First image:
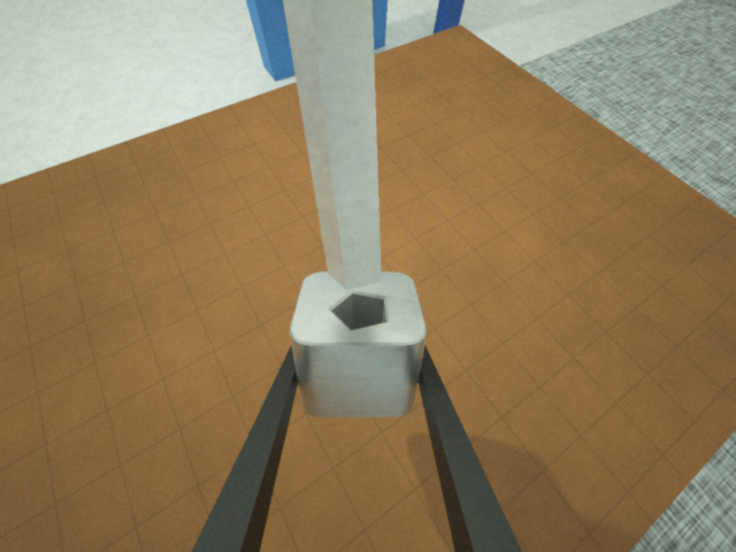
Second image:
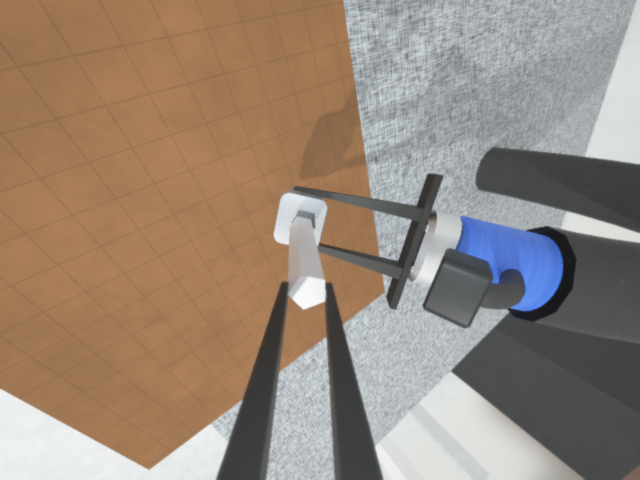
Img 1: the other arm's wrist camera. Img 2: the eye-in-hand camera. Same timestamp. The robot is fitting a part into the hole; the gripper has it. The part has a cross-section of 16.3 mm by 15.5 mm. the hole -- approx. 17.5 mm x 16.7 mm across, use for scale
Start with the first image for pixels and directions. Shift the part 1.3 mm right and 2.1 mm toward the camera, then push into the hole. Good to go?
Not yet. Swing the part's tail end 4° right and 3° away from the camera, pivoting on its tip. Then make that move, and guide it straight in.

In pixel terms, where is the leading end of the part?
(357, 272)

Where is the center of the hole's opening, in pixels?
(361, 308)

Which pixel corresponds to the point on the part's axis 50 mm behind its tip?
(337, 62)

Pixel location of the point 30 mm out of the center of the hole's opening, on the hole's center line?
(362, 217)

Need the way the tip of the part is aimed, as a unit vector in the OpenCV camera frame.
[0.05, 0.80, 0.60]

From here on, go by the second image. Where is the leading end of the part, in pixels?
(301, 227)

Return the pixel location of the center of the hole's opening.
(304, 222)

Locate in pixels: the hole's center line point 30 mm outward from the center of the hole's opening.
(305, 232)

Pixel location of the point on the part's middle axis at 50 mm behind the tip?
(304, 257)

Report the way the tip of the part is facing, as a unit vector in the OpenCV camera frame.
[-0.10, -0.37, 0.92]

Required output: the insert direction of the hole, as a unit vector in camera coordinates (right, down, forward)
[-0.07, -0.29, 0.95]

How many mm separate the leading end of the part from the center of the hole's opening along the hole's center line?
11.9 mm

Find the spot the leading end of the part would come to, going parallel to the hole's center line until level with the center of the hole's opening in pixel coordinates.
(301, 223)

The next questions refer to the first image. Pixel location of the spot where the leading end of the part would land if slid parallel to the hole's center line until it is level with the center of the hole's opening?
(357, 304)
